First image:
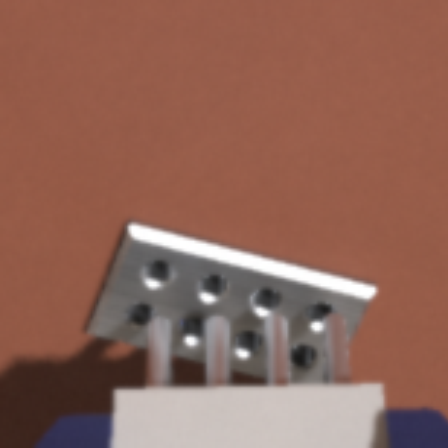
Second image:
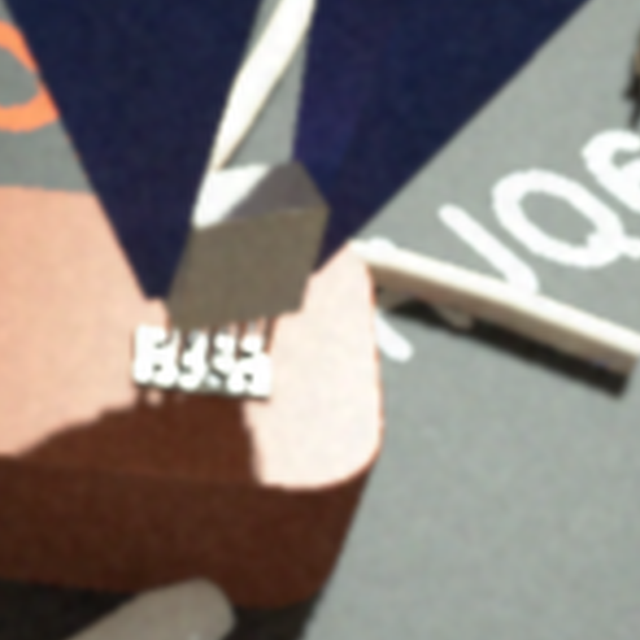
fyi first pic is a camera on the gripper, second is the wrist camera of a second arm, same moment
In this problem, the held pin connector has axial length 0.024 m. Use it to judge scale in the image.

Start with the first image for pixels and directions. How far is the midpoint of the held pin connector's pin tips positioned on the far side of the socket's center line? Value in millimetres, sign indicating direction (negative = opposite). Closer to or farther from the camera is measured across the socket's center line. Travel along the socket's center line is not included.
0
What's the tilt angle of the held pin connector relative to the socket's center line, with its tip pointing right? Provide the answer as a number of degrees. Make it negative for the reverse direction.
0
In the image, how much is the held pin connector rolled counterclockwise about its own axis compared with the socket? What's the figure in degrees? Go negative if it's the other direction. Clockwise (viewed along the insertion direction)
20
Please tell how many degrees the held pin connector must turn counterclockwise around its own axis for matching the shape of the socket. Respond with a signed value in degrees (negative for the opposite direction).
-20
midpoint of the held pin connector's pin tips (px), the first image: (247, 347)
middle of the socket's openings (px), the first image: (231, 316)
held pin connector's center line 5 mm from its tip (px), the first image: (249, 405)
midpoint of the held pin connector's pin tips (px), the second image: (215, 348)
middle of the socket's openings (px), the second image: (203, 360)
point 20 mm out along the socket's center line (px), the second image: (234, 238)
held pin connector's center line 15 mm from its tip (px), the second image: (236, 254)
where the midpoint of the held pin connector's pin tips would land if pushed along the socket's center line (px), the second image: (211, 362)
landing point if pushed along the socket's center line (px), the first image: (246, 321)
